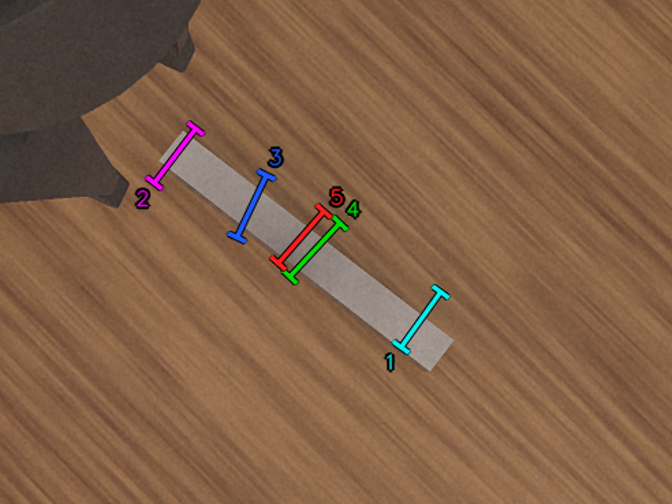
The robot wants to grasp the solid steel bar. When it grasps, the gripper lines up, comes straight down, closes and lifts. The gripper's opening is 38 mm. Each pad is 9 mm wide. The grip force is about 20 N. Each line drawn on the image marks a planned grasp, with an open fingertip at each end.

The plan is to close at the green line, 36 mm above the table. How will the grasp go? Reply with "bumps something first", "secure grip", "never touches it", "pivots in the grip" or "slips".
never touches it
